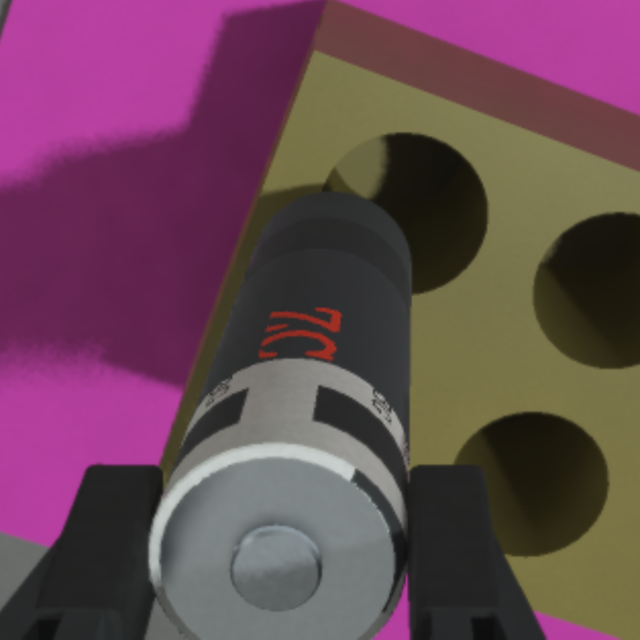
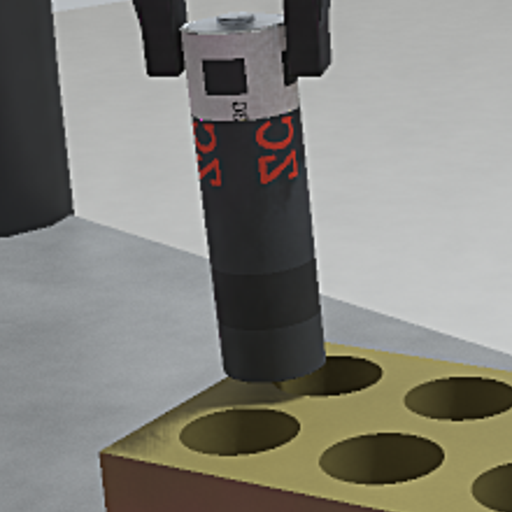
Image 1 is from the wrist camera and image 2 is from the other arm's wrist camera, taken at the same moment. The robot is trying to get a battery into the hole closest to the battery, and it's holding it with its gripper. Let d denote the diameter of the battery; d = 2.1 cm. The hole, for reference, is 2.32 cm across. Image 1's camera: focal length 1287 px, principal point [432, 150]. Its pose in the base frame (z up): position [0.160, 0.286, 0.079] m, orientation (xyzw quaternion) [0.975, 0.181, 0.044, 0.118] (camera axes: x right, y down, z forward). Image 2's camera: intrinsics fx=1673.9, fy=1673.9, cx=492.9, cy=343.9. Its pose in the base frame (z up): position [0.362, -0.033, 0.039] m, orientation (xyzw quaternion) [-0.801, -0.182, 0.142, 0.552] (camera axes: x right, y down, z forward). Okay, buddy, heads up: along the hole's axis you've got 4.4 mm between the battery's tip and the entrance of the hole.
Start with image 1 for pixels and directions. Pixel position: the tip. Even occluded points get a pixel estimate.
[332, 266]
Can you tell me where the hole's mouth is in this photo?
[403, 215]
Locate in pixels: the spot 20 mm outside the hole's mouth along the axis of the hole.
[407, 264]
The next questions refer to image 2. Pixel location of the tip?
[275, 364]
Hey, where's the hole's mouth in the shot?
[327, 375]
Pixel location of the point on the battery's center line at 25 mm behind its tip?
[261, 248]
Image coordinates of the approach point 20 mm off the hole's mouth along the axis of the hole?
[321, 284]
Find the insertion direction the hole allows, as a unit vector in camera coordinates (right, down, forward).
[0.03, 0.94, 0.35]
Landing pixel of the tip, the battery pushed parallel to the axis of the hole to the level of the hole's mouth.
[276, 384]
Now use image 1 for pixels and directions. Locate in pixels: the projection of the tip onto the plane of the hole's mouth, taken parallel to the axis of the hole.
[333, 255]
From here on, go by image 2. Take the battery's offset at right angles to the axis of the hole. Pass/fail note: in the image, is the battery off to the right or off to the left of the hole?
Off to the left
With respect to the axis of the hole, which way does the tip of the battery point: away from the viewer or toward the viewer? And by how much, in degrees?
0.1° away
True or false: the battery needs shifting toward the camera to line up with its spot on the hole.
False
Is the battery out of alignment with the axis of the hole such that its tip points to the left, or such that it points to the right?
right
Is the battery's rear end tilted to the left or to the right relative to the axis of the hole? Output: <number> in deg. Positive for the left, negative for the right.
1.9
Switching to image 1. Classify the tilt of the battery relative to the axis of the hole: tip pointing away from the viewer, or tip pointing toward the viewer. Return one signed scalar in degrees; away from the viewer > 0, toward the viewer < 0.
-0.5
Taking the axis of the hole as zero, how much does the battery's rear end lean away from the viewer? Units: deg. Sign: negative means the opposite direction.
0.5
